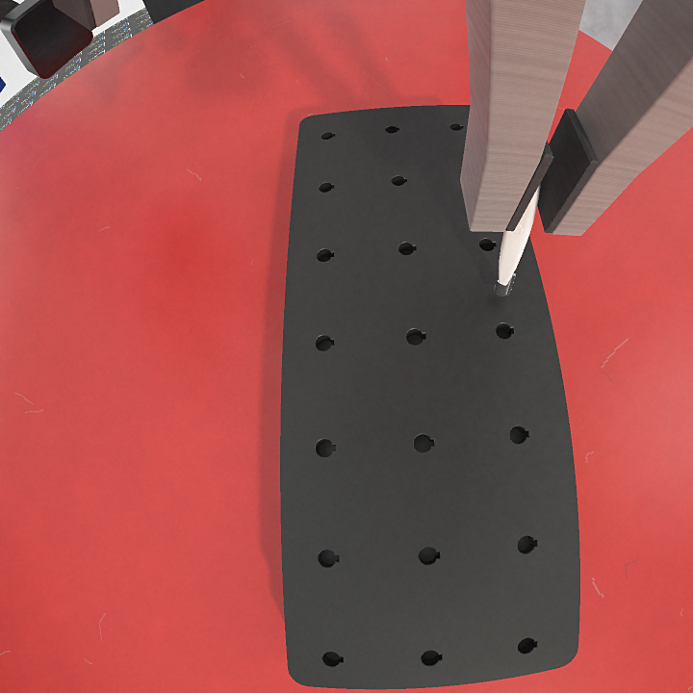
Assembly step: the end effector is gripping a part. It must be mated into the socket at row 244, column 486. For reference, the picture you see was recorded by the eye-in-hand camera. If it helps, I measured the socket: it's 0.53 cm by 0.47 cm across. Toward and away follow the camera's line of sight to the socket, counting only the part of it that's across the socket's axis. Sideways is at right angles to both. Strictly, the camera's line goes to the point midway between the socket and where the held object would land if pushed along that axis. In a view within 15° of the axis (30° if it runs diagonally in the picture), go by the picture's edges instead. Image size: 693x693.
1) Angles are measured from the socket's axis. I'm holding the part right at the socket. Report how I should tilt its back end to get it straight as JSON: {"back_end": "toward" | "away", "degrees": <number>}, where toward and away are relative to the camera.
{"back_end": "toward", "degrees": 17}
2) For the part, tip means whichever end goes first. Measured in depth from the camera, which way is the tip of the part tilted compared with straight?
Toward the camera
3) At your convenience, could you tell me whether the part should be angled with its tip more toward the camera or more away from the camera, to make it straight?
Away
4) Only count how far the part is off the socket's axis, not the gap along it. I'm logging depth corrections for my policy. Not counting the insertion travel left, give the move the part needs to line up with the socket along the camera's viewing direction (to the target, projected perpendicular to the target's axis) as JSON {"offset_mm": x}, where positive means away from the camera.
{"offset_mm": 16.0}
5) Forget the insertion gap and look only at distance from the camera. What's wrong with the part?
Too close to the camera.
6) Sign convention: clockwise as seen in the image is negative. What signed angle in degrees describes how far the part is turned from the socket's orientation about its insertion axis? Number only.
-30
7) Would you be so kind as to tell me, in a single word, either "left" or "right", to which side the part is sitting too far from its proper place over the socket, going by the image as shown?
right
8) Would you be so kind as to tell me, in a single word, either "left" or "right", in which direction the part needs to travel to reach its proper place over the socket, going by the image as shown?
left
